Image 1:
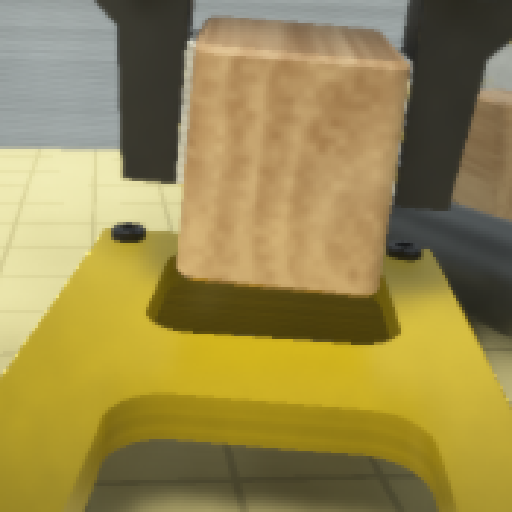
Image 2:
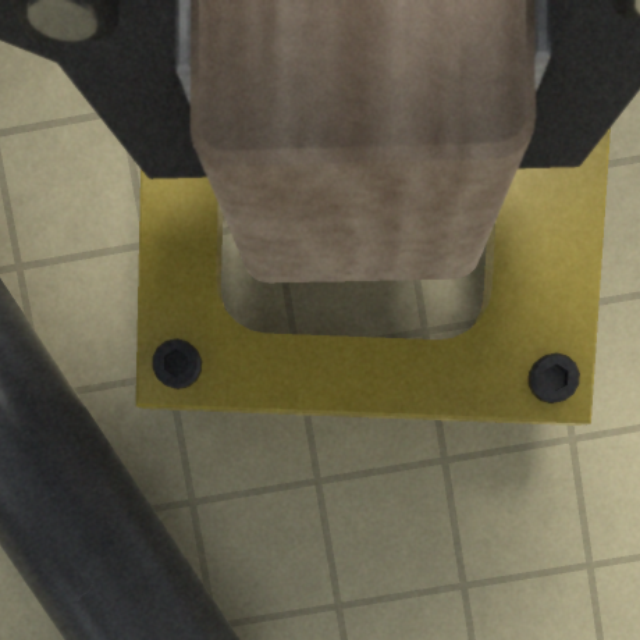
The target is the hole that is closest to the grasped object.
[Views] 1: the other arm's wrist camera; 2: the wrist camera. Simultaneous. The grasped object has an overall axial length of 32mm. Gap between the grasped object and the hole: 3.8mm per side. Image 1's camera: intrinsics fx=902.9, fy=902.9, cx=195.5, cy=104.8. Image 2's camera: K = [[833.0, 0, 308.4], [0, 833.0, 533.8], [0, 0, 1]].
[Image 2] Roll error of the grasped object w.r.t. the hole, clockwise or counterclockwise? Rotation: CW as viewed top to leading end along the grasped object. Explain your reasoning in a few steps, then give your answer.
Across its leading end, its midline runs from [251, 169] to [471, 163]
Matched to the hole, that would run from [251, 165] to [471, 168]
So it's rolled about 2° counterclockwise
=> counterclockwise
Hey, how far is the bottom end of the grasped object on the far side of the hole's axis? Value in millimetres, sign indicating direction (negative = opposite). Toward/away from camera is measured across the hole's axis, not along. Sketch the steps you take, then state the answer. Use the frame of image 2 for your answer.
Image 2: leading end at [360, 166], hole at [357, 195]
Image 1: leading end at [275, 250], hole at [273, 291]
Let g be the gap along the axis, d the offset away from image 2's camera, and s the offset to the right in image 2
s ≈ -0.1 mm
In image 2 it looks 3.1 mm out along the axis: 0.3 g + 0.95 d = 3.1
In image 1 it looks 5.9 mm out along the axis: 0.94 g - 0.34 d + 0.03 s = 5.9
Solving: g = 6.7 mm, d = 1.1 mm
=> 1.1
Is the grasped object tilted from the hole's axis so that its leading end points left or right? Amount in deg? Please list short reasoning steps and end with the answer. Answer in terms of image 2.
Leading end at [360, 166]
20 mm back along its center line: [360, 71]
If it were straight, that would be at [371, 90]
The difference has a component of 13.3 px left
At about 10.6 px/mm, that's 13.3 / 10.6 = 1.3 mm
Its top leans asin(1.3 / 20) = 4° that way, so its leading end points right
=> 4° right
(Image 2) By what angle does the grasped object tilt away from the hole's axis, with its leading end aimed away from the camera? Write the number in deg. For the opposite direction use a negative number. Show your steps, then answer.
Leading end at [360, 166]
20 mm back along its center line: [360, 71]
If it were straight, that would be at [371, 90]
The difference has a component of 18.3 px farther from the camera
At about 11.04 px/mm, that's 18.3 / 11.04 = 1.7 mm
Its top leans asin(1.7 / 20) = 5° that way, so its leading end points closer to the camera
=> -5
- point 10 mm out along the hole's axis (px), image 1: [276, 227]
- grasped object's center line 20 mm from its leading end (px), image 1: [289, 121]
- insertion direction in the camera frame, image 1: [-0.04, 0.99, 0.15]
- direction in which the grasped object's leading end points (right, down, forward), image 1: [-0.08, 0.97, 0.24]
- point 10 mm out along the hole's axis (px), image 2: [361, 166]
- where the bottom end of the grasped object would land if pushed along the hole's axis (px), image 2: [358, 185]
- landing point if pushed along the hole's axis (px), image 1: [273, 294]
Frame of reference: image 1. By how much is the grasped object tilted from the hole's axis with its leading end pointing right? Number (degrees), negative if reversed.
-3
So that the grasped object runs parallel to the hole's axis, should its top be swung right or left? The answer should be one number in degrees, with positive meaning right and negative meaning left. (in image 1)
-3
